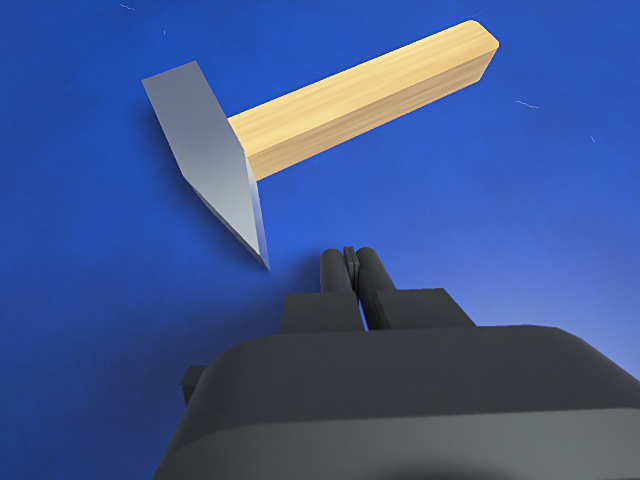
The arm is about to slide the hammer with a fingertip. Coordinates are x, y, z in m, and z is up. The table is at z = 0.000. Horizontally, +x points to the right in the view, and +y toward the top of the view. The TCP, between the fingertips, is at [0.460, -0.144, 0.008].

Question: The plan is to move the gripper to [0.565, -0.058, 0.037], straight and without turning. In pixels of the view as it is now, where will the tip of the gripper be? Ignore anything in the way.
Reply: [564, 78]

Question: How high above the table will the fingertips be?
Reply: 0.037 m

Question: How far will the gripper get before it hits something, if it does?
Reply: All the way
